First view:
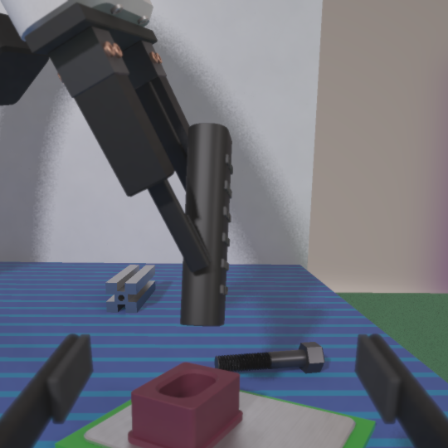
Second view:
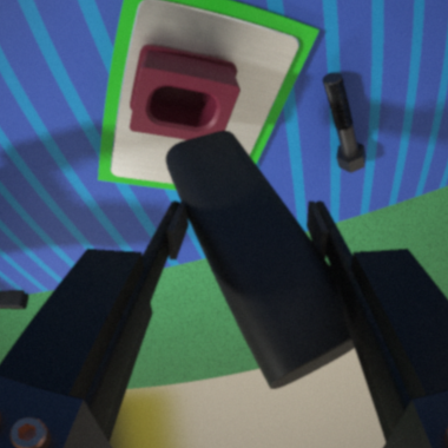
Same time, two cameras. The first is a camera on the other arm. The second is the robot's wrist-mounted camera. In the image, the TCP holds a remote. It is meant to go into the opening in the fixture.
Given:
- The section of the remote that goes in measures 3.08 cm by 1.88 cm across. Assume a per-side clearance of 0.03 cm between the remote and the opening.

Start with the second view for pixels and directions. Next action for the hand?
Tilt the remote's tail end 14.0 degrees left, pivoting on its leading end. Turn it 20.6 degrees clockwise, as seen from its tail end. Move the remote 0.006 m left and 0.006 m toward the camera. Then push it straight in.

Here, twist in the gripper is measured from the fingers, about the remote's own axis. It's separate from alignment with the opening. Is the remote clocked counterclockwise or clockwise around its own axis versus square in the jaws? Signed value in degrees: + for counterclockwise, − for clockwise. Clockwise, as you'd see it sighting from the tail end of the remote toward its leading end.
+0.4

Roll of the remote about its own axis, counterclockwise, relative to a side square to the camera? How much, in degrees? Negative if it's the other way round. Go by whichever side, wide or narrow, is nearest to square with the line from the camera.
-17.4
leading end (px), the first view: (202, 324)
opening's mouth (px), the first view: (188, 382)
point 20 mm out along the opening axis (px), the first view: (188, 342)
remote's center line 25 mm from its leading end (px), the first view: (205, 272)
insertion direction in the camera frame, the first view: [-0.02, 0.97, 0.23]
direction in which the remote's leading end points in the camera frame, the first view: [-0.04, 1.00, -0.01]
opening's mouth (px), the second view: (183, 109)
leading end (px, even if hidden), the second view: (202, 154)
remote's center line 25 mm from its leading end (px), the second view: (224, 193)
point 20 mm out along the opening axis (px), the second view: (184, 133)
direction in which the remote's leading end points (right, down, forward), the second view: [-0.42, -0.62, 0.67]
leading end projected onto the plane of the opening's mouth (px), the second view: (197, 118)
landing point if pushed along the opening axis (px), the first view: (202, 378)
